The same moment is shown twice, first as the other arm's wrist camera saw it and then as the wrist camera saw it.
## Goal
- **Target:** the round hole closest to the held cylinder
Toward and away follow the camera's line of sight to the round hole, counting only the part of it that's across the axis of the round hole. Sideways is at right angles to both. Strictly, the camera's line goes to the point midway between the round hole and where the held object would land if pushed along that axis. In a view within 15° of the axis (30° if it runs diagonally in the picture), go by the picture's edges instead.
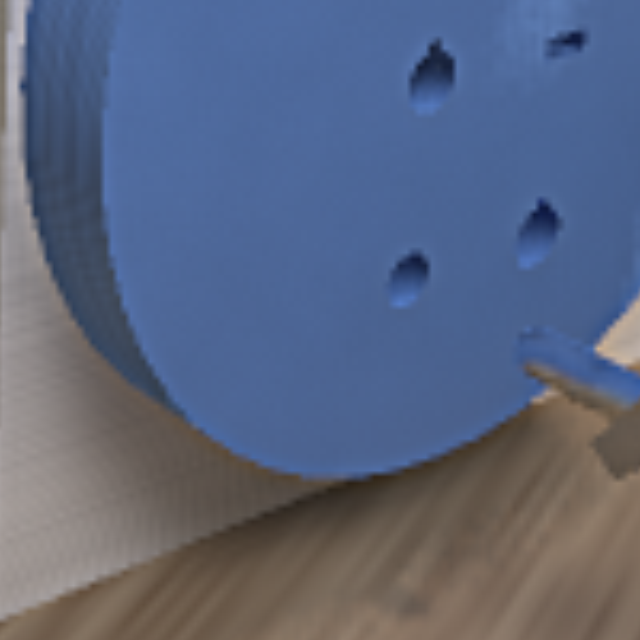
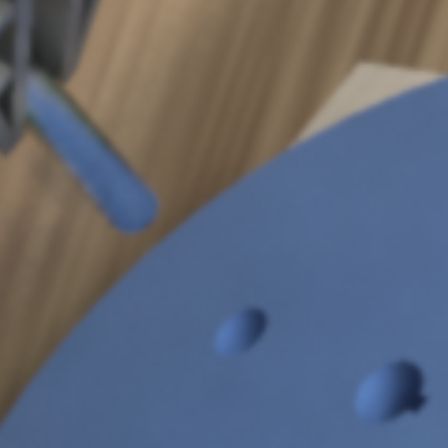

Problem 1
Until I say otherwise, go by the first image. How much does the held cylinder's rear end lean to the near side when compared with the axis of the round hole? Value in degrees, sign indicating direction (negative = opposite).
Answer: 0
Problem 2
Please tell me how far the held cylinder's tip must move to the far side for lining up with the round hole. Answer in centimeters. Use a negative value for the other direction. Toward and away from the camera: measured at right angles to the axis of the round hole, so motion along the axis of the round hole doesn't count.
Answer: +0.01
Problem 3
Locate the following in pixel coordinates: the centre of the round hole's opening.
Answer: (408, 280)
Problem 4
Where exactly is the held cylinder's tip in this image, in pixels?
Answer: (521, 341)
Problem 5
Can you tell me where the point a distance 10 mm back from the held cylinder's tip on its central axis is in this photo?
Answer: (581, 373)
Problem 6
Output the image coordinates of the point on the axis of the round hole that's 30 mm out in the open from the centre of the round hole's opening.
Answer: (581, 373)
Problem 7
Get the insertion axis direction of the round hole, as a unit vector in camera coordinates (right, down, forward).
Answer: [-0.65, -0.39, 0.66]
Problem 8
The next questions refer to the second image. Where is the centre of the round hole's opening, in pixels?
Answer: (240, 332)
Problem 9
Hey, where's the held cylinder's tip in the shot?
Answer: (146, 222)
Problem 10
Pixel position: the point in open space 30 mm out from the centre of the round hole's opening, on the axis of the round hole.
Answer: (95, 167)
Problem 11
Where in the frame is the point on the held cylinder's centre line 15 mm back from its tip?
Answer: (69, 135)
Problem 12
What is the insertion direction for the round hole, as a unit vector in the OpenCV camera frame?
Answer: [0.59, 0.68, 0.44]
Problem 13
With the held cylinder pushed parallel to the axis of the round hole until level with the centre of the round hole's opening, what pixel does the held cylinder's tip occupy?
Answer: (241, 331)
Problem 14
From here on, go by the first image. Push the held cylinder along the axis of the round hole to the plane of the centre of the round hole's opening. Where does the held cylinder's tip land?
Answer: (407, 280)
